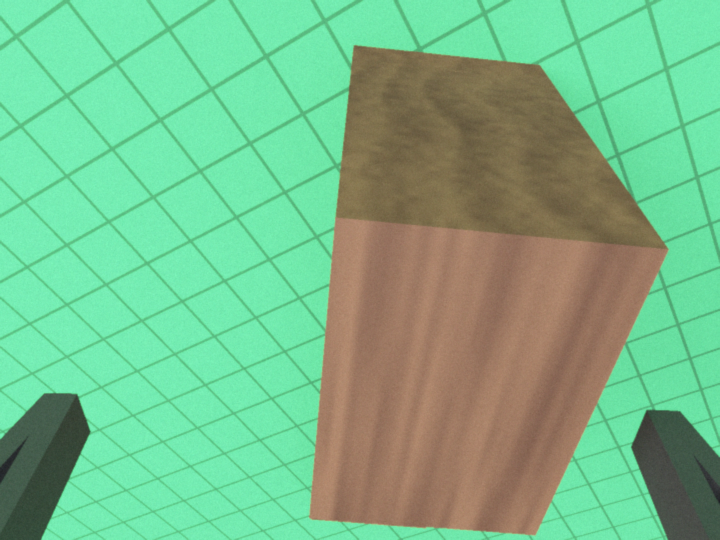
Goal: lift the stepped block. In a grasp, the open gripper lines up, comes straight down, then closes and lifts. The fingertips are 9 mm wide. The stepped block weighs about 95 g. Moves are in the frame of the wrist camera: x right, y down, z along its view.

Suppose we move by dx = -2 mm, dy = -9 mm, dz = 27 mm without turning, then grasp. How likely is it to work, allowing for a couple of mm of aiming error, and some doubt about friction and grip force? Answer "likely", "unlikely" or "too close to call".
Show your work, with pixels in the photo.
Open fingertips: [135, 334] and [566, 346]
Their height above the table: 29 mm
Way in: clear.
The fingers overlap it by 35 mm from their tips.
Width at the pads: 36 mm
Once gripped, the pads press on it about 5° from head-on.
Weight: about 95 g
Center of mass: [422, 309], 6 mm horizontally from the middle of where it's gripped
The pads can hold that.
Answer: likely

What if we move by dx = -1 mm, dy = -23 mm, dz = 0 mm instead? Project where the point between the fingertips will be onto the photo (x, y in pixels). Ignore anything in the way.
[352, 272]
